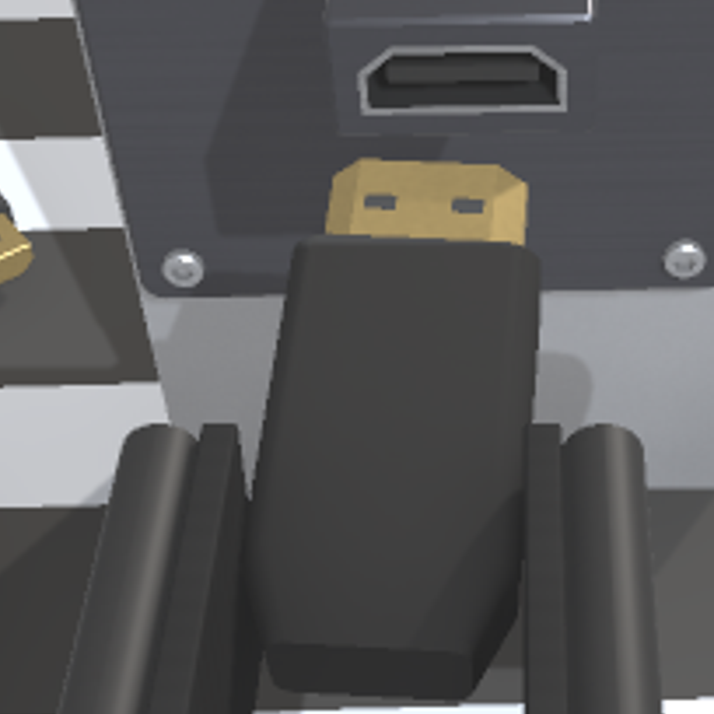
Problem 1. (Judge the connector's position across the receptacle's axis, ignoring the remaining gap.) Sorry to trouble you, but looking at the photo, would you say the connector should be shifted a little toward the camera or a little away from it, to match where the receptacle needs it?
toward
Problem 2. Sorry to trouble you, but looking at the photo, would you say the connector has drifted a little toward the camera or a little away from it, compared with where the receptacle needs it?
away
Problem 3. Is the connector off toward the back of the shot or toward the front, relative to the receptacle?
Toward the back
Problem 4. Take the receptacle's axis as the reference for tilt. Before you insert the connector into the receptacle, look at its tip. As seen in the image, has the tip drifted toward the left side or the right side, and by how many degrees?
The right side, 3.3 degrees
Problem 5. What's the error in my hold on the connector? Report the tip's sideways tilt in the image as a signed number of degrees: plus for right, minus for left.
3.3°
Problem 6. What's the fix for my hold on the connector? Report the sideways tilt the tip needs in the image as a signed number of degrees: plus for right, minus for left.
-3.3°
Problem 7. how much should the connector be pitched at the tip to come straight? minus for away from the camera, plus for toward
-8.1°
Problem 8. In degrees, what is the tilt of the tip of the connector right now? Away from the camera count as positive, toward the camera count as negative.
-8.1°
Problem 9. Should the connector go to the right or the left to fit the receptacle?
It should go to the right.
